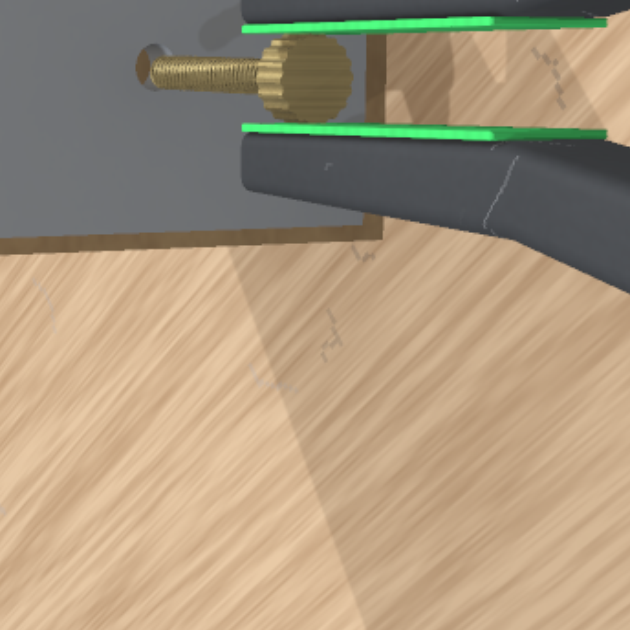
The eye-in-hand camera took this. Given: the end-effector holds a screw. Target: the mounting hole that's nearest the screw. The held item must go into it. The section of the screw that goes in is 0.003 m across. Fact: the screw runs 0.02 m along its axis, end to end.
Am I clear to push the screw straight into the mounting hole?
Yes. It's lined up and straight, so guide it straight in.

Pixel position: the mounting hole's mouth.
[155, 67]

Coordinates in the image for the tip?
[163, 72]

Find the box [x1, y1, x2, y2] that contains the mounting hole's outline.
[135, 43, 175, 90]

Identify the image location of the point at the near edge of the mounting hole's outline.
[135, 66]

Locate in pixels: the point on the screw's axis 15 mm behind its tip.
[276, 77]

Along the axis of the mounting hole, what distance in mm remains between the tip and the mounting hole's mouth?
2 mm

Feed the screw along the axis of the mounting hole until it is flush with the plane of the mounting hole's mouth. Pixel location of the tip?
[152, 71]
